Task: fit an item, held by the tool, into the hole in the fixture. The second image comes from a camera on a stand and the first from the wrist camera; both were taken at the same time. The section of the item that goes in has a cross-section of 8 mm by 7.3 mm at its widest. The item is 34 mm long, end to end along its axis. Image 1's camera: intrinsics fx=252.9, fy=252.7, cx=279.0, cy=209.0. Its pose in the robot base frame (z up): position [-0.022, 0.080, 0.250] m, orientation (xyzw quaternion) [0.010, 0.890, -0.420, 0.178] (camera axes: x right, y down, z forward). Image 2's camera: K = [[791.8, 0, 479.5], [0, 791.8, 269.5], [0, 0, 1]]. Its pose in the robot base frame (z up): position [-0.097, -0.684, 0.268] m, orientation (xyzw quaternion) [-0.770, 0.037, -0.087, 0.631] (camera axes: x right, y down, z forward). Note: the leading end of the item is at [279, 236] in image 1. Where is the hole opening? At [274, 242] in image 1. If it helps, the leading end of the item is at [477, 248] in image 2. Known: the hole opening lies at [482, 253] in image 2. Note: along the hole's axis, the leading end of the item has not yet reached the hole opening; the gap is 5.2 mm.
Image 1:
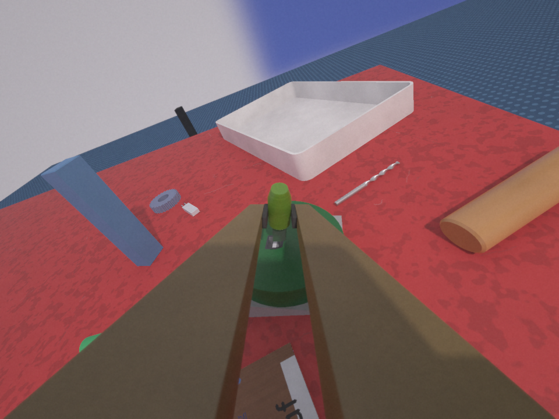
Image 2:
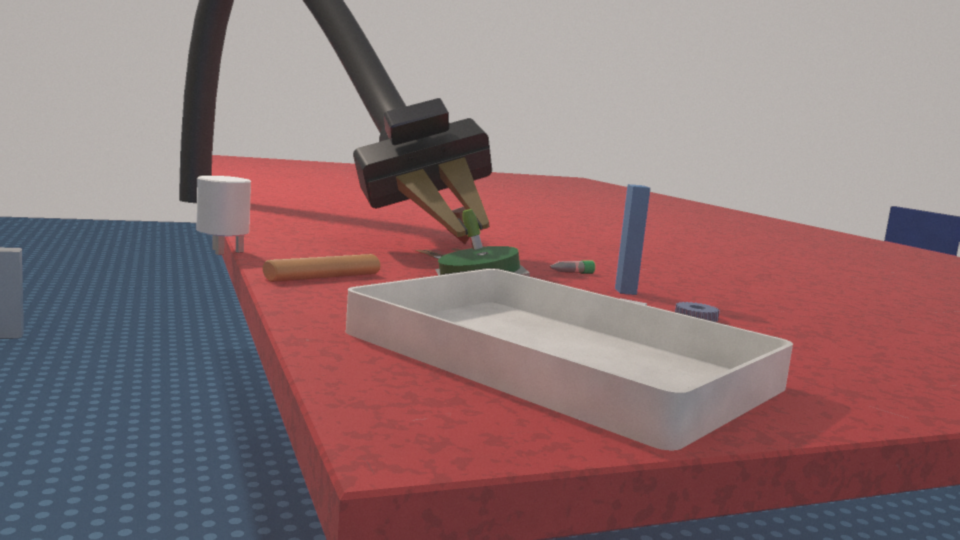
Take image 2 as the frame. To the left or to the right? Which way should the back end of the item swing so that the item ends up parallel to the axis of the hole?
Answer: right

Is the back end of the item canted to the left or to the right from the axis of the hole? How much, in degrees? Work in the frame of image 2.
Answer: left, 8 deg

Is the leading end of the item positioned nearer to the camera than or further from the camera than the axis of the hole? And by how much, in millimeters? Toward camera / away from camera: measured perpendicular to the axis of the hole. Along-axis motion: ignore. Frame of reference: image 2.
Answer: nearer, 0.4 mm

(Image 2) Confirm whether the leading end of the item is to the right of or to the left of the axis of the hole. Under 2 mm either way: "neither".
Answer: left

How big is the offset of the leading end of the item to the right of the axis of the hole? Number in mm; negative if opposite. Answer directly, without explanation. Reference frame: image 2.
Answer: -3.4

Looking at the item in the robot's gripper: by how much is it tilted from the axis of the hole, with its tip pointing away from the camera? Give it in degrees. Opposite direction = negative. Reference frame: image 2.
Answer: -2

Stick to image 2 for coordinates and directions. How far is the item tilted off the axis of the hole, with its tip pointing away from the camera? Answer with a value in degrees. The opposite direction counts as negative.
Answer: -2
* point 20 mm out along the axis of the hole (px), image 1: [269, 216]
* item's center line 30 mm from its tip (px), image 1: [279, 195]
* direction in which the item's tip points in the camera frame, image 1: [0.00, 0.72, 0.70]
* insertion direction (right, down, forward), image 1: [0.12, 0.76, 0.64]
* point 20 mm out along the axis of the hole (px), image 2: [479, 231]
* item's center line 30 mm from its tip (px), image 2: [468, 215]
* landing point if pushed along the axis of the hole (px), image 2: [478, 254]
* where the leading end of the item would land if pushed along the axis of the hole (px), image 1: [280, 242]

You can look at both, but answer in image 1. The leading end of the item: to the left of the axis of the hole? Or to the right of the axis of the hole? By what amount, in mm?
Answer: right, 3.2 mm

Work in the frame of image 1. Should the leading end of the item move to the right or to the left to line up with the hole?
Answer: left

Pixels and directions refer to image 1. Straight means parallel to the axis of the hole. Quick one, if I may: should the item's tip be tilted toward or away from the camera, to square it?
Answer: Toward

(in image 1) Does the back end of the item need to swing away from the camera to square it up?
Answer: Yes

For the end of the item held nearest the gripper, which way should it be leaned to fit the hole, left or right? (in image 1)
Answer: left

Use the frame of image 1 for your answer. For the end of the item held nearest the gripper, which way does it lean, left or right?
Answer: right
